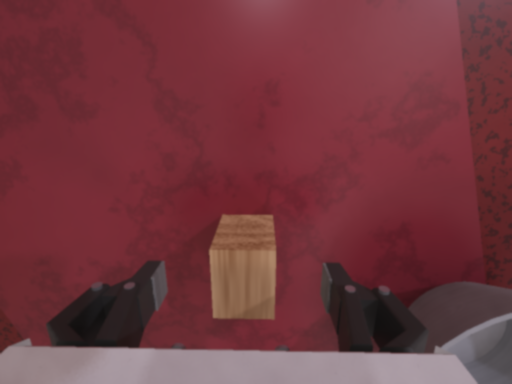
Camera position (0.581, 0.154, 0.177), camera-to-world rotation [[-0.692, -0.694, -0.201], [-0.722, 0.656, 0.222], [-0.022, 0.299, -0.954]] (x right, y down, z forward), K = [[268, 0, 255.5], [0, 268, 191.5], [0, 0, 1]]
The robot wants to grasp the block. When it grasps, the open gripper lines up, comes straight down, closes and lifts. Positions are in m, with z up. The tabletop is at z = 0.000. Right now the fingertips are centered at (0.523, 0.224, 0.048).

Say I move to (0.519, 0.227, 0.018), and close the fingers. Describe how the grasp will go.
It's held firmly, and lifts cleanly.

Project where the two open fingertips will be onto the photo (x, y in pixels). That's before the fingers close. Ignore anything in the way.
(182, 255) and (311, 257)

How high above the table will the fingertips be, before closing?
0.018 m

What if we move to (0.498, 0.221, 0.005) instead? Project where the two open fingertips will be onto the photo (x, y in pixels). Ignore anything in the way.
(214, 259) and (333, 260)

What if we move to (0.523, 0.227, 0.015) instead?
(179, 249) and (307, 251)
